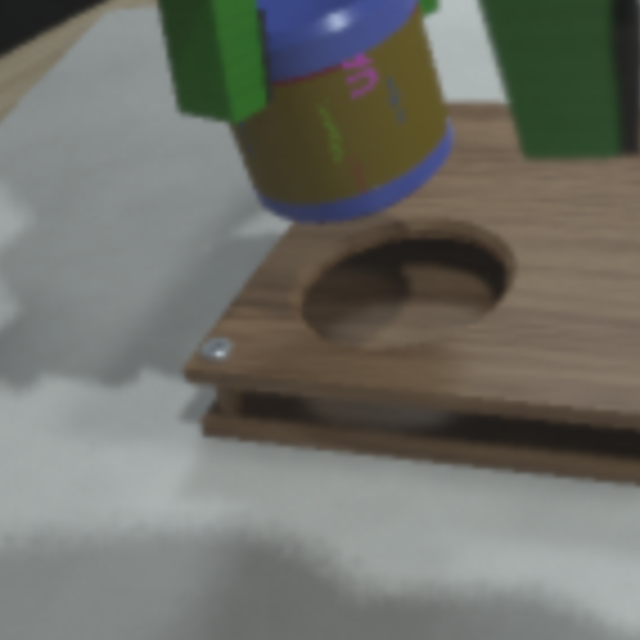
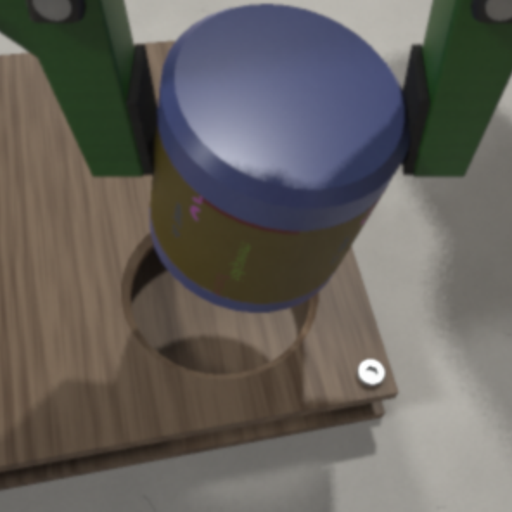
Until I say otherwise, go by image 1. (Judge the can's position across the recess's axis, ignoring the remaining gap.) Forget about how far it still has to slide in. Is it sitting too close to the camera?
Yes
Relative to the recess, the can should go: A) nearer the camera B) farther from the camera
B
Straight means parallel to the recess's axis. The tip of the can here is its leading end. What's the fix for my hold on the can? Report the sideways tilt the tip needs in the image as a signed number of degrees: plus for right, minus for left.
-7°
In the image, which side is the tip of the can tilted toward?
Right
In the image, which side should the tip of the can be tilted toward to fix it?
Left
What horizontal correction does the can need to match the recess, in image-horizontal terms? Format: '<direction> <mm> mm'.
right 5.2 mm
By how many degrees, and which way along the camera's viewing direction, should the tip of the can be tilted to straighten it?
4° toward the camera
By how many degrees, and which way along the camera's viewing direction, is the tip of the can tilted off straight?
4° away from the camera
